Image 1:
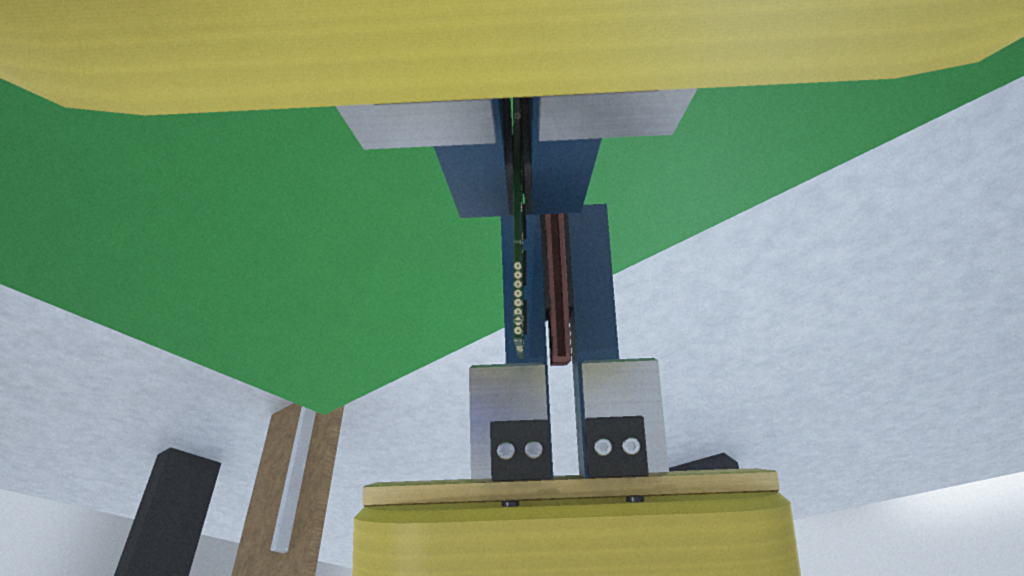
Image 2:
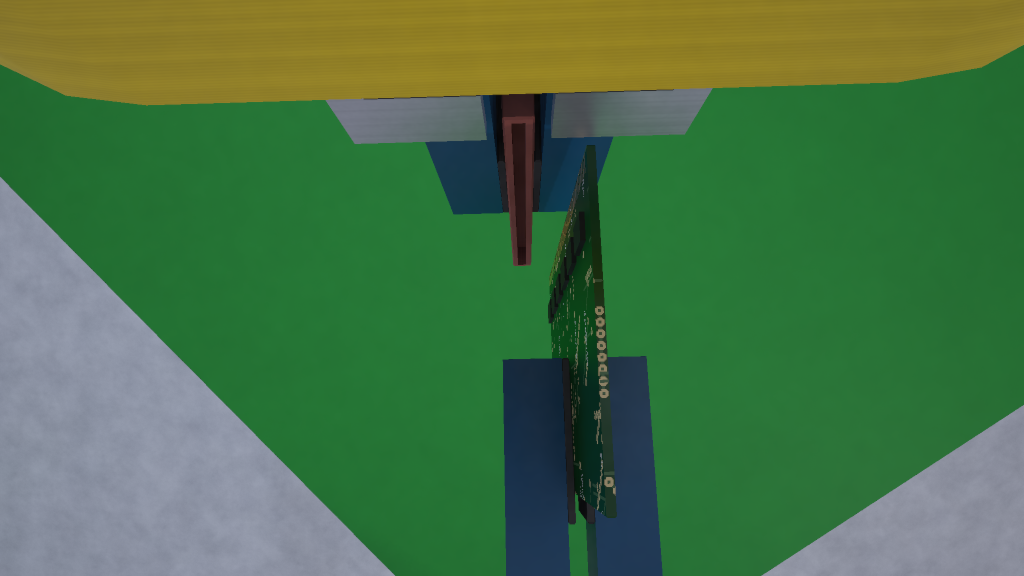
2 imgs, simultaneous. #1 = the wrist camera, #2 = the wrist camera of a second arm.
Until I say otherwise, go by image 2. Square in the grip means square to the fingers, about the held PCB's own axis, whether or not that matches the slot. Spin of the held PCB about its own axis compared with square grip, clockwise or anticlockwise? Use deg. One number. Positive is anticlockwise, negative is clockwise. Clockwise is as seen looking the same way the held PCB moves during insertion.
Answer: -2
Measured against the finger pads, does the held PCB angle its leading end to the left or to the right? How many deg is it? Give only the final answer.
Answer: 0°
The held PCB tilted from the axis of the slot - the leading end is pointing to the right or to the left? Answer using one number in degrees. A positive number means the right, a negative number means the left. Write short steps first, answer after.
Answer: Leading end at (565, 230)
50 mm back along its center line: (574, 439)
If it were straight, that would be at (574, 439)
The difference has a component of 0.0 px to the left
At about 4.45 px/mm, that's 0.0 / 4.45 = 0.0 mm
Its back end leans asin(0.0 / 50) = 0° that way
So: 0
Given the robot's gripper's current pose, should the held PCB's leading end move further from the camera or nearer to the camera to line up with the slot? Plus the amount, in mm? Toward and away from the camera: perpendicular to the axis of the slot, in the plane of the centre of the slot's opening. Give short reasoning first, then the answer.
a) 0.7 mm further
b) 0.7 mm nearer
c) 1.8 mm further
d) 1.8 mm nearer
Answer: Image 2: leading end at (565, 230), slot at (520, 214)
Image 1: leading end at (520, 216), slot at (554, 215)
Let g be the gap along the axis, d the offset away from image 2's camera, and s the offset to the right in image 2
s ≈ 10.9 mm
In image 2 it looks 4.1 mm out along the axis: 0.93 g + 0.36 d - 0.01 s = 4.1
In image 1 it looks -1.5 mm out along the axis: 0.3 g + 0.93 d - 0.21 s = -1.5
Solving: g = 4.8 mm, d = -0.7 mm
So: a
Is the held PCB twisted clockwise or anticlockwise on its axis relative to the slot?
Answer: Clockwise
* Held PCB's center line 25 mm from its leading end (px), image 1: (519, 188)
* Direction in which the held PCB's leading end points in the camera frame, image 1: [0.03, 0.18, 0.98]
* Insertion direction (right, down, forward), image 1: [0.03, 0.18, 0.98]
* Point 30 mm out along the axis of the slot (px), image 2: (523, 333)
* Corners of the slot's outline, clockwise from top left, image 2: (511, 127), (526, 126), (526, 263), (518, 263)
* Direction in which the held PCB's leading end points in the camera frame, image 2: [-0.02, -0.97, 0.24]
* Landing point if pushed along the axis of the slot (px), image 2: (564, 211)
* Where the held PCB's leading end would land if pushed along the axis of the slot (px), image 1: (520, 220)
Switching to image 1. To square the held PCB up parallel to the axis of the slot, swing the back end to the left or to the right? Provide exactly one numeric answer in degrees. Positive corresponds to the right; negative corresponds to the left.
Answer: 0
